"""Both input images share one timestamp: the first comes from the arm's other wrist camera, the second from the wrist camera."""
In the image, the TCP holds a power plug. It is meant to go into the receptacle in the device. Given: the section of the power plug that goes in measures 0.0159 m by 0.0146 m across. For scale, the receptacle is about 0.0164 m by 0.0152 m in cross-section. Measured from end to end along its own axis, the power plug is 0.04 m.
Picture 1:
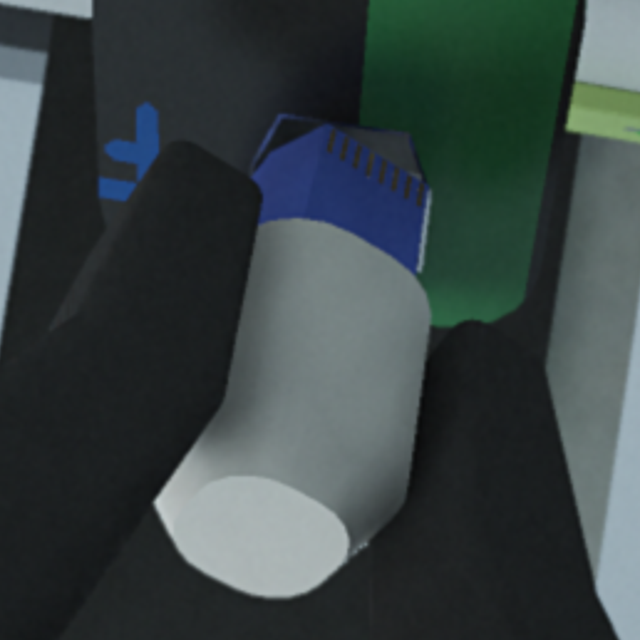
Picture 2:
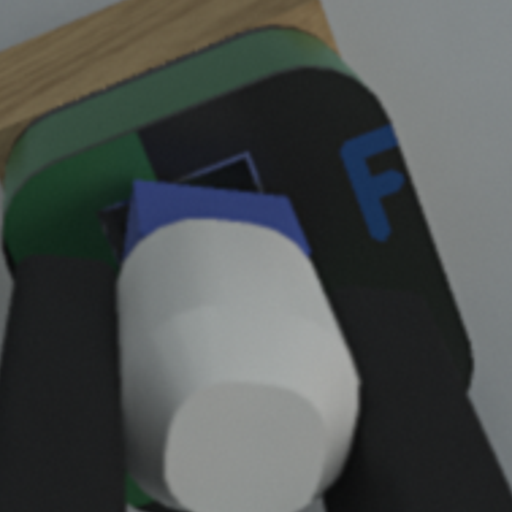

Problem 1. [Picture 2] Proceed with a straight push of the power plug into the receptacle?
Not yet. Swing the power plug's tail end 2 degrees right, pivoting on its tip. Turn it 29 degrees counterclockwise, as seen from its tail end. Then guide it straight in.
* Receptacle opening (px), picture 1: (339, 192)
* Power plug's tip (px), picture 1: (335, 204)
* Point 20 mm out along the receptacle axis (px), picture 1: (298, 334)
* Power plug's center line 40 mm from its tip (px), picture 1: (261, 533)
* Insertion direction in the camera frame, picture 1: [0.16, -0.61, 0.77]
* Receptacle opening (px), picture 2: (197, 247)
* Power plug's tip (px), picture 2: (199, 252)
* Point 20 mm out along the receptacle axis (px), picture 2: (223, 326)
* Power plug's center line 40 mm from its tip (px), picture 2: (244, 450)
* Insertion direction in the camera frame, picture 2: [0.03, -0.30, 0.95]
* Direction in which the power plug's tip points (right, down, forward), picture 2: [0.06, -0.32, 0.95]
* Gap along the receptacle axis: 1.8 mm
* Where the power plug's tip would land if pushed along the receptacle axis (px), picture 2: (197, 246)
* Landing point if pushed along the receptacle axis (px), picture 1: (339, 193)
